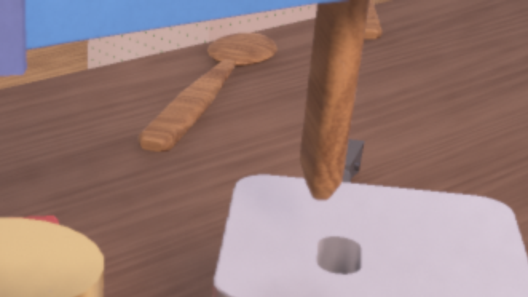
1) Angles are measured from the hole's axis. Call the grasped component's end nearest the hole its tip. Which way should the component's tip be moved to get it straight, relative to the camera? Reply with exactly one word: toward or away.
toward
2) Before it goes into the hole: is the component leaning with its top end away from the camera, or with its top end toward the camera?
toward
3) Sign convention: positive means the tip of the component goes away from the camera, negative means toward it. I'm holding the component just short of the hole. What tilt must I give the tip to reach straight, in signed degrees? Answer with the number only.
-9
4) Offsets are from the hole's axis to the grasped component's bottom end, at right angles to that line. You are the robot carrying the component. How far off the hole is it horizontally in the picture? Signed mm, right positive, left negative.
-5.6 mm
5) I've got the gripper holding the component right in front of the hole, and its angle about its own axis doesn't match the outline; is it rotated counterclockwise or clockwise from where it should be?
It's rotated 18° counterclockwise from where it should be.
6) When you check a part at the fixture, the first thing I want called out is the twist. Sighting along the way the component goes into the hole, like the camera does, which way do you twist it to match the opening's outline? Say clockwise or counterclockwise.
clockwise
